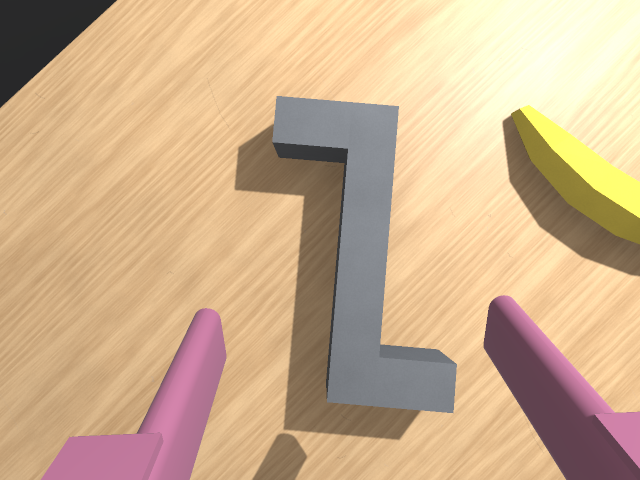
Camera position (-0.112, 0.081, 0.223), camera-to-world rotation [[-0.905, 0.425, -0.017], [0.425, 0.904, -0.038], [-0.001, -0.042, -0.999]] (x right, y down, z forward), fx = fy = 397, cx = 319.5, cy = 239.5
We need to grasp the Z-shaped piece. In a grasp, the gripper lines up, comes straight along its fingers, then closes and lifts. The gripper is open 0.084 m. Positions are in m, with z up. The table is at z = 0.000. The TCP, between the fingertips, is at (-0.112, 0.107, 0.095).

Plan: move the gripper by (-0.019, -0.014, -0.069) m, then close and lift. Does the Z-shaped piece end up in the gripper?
Yes.

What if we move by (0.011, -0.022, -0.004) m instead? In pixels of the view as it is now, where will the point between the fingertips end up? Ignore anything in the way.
(296, 282)

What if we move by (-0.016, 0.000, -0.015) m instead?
(392, 304)
